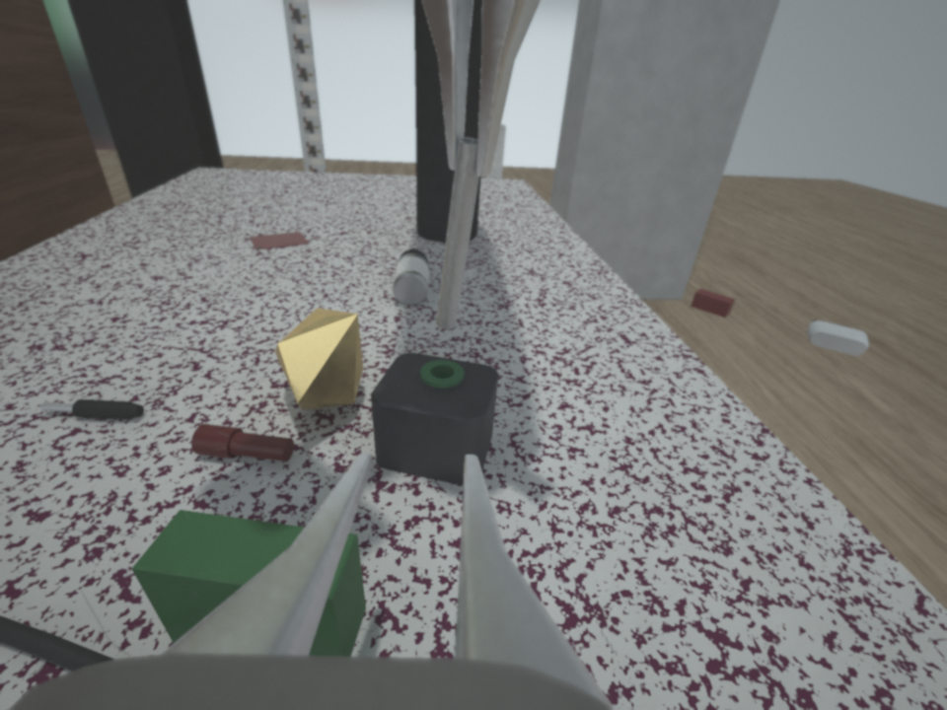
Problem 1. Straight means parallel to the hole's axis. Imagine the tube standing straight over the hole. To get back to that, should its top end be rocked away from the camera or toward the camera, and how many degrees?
Away from the camera, 7 degrees.
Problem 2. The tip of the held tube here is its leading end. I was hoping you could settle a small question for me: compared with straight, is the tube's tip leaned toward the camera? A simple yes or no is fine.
No
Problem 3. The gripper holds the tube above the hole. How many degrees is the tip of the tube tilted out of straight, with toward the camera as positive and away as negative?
-7°
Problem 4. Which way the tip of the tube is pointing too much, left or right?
It points too much to the left.
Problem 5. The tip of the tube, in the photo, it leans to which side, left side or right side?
left
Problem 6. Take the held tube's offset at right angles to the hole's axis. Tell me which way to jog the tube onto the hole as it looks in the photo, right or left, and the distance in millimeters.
Left, 1 millimeter
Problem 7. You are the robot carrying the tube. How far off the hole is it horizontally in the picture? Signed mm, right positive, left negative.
+1 mm
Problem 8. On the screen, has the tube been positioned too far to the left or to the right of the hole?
It has been positioned too far to the right.
